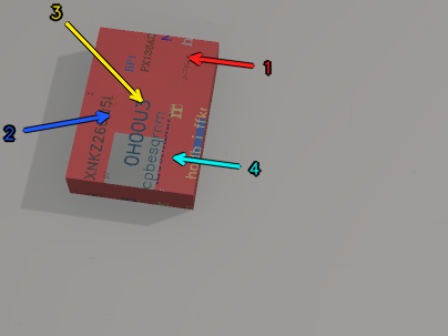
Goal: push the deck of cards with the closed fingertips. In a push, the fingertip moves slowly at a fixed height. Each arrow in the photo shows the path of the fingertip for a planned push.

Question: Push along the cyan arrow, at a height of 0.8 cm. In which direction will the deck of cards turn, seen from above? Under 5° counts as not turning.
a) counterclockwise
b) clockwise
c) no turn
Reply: b
